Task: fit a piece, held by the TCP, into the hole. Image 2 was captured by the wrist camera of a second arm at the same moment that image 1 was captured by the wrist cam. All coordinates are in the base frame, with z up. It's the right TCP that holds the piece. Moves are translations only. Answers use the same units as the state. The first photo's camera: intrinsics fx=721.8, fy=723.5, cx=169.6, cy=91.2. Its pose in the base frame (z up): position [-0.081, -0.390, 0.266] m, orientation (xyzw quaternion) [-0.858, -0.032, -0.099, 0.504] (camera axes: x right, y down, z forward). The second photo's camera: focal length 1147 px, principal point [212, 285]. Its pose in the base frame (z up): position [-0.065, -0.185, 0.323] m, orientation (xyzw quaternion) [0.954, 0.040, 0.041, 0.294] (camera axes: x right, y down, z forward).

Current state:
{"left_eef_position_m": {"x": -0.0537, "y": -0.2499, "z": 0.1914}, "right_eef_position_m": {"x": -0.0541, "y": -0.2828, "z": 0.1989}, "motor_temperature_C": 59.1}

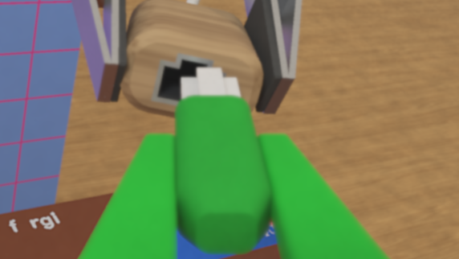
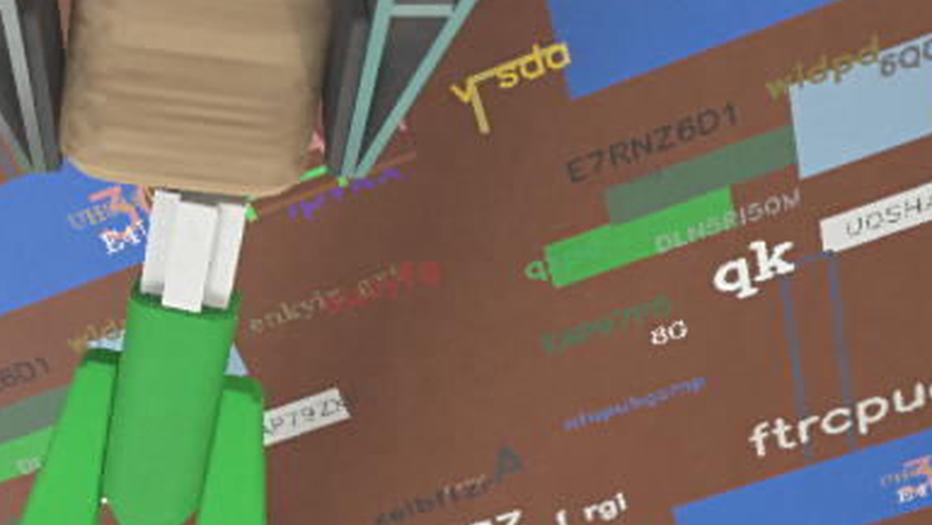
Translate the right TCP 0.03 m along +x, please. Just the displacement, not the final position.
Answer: {"x": 0.0300, "y": 0.0000, "z": 0.0000}
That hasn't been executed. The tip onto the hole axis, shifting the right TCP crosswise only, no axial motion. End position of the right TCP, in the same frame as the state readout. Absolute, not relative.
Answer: {"x": -0.0582, "y": -0.2827, "z": 0.1983}
